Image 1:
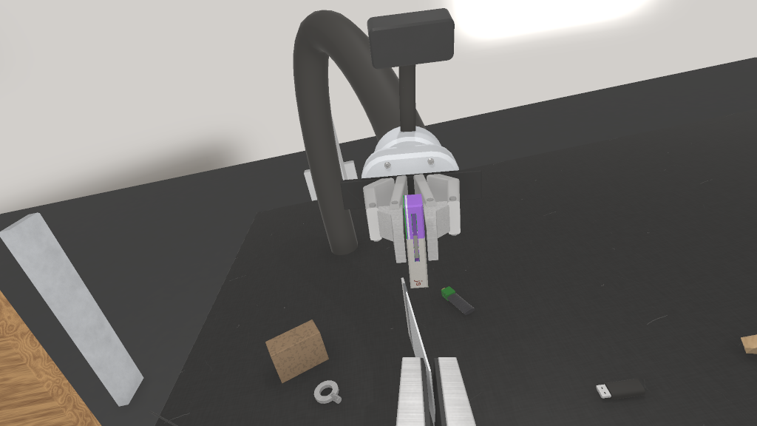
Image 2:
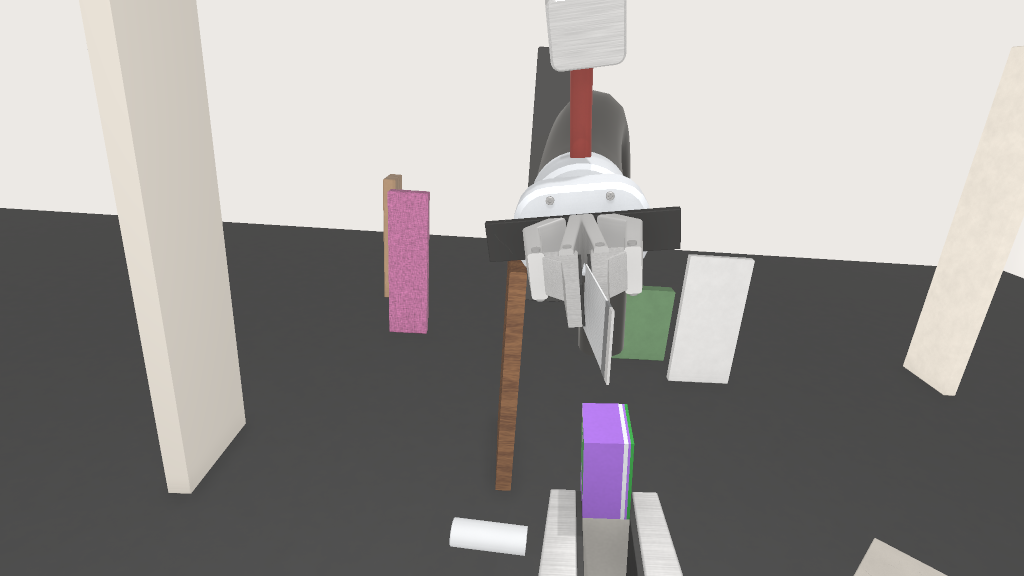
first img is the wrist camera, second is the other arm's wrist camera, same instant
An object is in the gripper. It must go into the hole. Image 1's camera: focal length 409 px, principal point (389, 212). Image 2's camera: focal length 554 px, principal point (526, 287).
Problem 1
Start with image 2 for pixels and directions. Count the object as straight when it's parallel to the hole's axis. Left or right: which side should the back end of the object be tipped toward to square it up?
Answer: Right

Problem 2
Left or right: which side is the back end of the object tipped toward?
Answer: Left

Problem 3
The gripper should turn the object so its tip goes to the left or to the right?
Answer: So the tip goes to the left.

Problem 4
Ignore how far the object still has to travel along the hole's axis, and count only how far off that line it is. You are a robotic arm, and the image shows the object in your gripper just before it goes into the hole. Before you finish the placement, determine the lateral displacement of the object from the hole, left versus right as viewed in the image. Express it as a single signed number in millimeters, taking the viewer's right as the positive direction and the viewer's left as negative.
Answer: +6.7 mm

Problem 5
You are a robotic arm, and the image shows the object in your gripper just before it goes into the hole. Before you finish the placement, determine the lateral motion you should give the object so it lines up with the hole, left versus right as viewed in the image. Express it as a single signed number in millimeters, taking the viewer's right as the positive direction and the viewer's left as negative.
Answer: -6.7 mm

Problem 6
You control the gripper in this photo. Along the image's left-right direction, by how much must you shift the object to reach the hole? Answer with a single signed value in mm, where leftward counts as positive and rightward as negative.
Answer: +6.7 mm
